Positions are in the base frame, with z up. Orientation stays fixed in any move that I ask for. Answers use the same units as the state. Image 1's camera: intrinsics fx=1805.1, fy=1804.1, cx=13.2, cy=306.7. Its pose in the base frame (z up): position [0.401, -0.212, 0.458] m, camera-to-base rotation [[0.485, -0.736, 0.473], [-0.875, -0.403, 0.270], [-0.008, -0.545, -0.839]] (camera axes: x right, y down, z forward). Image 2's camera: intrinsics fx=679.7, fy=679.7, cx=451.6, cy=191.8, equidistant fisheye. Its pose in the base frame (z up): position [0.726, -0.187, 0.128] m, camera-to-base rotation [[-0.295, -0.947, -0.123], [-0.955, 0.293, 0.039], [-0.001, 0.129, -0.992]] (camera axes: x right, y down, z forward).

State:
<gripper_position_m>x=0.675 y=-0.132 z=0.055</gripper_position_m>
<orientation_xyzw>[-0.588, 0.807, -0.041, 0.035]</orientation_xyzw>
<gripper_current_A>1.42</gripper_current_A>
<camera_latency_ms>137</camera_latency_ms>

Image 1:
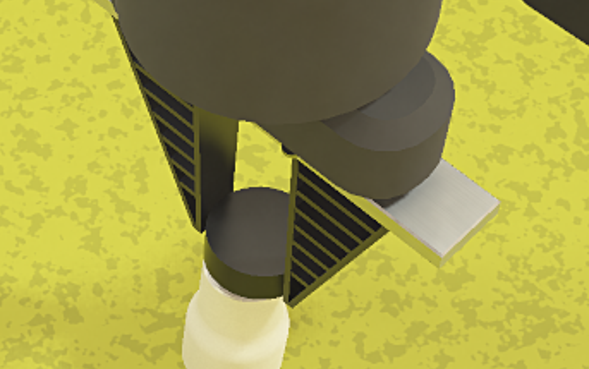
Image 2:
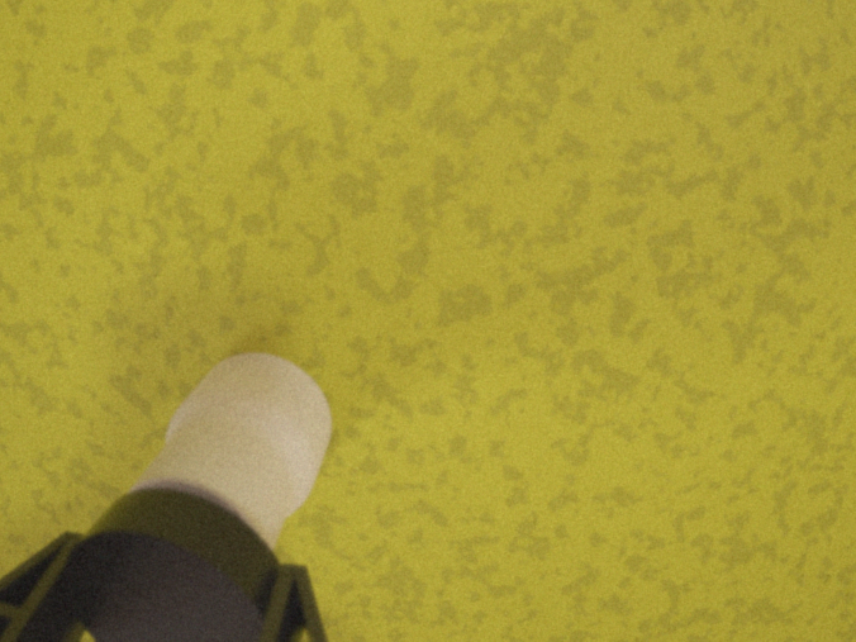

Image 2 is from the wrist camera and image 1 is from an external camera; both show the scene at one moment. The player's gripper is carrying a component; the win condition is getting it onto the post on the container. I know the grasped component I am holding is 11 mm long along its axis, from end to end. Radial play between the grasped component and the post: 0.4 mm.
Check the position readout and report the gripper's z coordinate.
0.055
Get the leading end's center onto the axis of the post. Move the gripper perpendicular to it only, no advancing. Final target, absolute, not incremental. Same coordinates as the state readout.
x=0.676 y=-0.129 z=0.055
